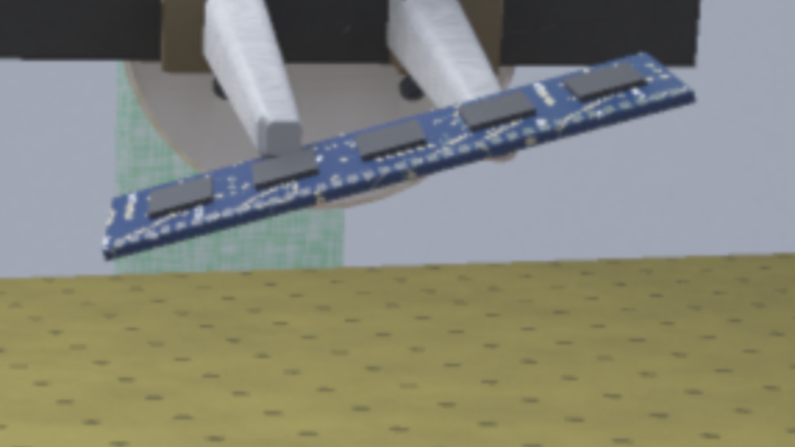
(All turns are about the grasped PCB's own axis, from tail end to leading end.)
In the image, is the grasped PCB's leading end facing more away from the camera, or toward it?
toward

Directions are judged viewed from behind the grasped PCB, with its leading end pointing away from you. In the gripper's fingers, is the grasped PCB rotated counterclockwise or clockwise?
clockwise
